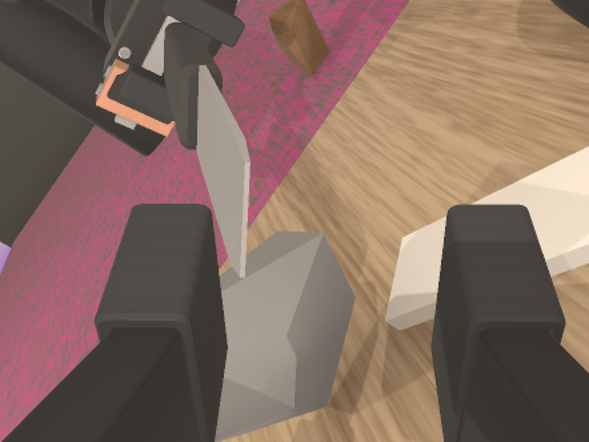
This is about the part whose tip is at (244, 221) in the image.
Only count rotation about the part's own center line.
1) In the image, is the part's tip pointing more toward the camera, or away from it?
toward

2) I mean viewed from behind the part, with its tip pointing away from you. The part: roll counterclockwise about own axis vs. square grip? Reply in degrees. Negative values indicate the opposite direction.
-25.4

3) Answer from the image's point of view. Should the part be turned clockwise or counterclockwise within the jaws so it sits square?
clockwise
